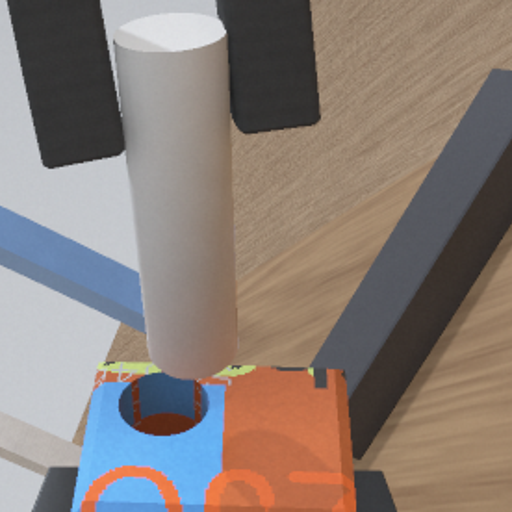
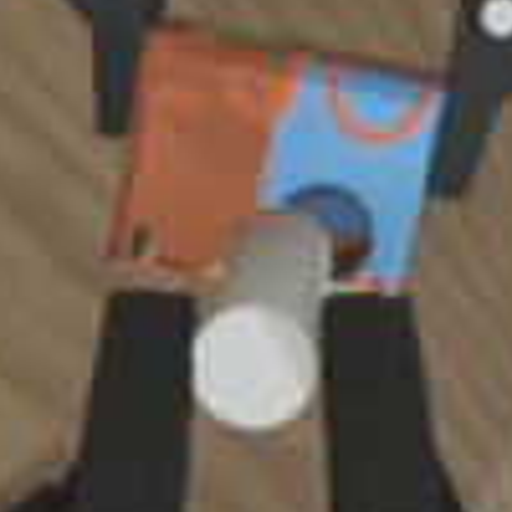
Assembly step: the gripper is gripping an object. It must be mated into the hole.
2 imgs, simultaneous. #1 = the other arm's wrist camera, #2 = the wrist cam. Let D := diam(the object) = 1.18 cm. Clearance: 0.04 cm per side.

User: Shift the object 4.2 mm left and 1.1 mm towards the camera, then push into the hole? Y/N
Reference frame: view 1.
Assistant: No. Tilt the object's rear end 3° right, pivoting on its tip. Then make that move, and guide it straight in.

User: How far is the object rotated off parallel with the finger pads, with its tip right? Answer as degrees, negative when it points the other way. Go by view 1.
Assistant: -4

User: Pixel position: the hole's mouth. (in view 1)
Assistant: [163, 402]

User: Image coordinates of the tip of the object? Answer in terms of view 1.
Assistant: [193, 352]

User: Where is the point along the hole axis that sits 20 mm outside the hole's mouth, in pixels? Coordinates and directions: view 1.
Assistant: [158, 287]

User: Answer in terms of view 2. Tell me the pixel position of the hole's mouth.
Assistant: [322, 233]

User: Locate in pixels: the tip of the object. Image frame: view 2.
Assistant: [280, 252]

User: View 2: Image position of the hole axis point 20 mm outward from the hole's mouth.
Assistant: [308, 271]

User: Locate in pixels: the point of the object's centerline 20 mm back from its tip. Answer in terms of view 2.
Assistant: [269, 297]

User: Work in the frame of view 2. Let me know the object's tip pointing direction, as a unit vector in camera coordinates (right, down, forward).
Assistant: [0.09, -0.26, 0.96]

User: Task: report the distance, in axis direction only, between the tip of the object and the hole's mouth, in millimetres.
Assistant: 8.0

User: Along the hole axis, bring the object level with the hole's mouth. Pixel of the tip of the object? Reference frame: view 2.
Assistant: [287, 237]

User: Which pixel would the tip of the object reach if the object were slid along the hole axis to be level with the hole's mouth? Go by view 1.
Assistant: [194, 396]
